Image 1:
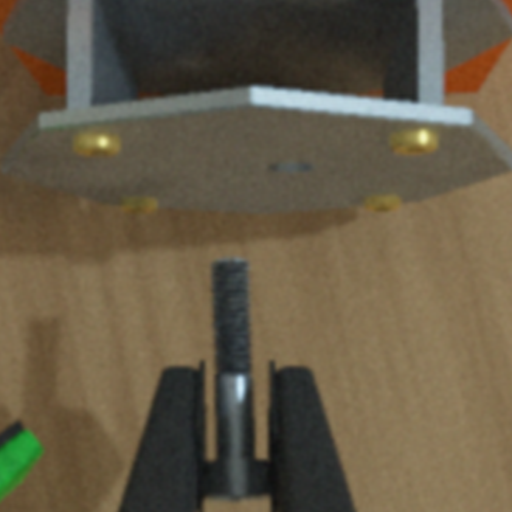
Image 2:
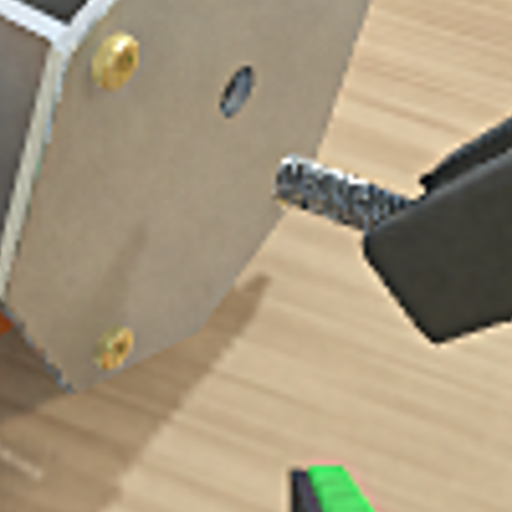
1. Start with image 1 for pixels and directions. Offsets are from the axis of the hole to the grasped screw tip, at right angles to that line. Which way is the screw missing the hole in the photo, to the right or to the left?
It's missing it to the left.
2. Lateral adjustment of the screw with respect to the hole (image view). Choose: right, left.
Right
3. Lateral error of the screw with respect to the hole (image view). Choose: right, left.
Left
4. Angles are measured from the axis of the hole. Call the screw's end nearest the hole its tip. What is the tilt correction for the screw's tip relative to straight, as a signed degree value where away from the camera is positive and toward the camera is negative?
-7°
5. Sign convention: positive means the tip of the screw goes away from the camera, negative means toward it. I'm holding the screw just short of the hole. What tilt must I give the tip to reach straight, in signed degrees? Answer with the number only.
-7
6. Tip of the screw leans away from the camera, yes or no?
Yes
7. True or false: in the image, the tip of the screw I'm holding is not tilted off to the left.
False
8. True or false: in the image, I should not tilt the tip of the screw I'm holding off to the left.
True
